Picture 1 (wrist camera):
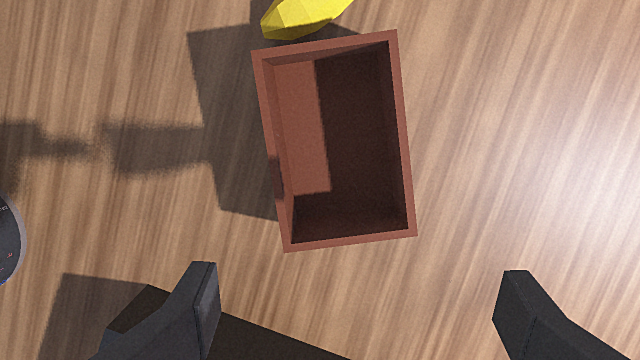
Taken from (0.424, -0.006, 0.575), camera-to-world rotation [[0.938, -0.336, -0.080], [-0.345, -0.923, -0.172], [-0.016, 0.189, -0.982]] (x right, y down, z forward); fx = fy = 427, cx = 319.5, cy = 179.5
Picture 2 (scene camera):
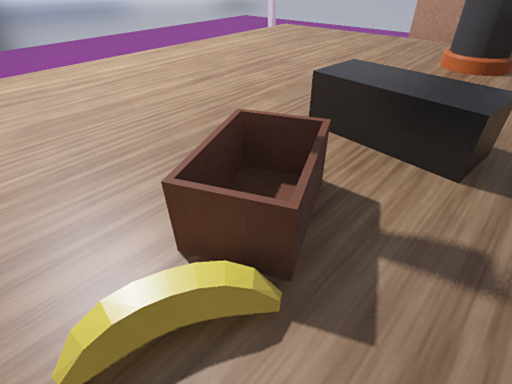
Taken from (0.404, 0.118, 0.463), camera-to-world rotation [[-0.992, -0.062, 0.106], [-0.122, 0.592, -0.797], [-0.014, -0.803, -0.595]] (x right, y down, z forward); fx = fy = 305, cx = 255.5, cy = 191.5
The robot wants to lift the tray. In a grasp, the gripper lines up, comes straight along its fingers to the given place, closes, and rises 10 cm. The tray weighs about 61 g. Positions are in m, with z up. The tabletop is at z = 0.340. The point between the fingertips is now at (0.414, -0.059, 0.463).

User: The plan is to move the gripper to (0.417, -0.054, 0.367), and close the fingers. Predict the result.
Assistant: It's held firmly, and lifts cleanly.
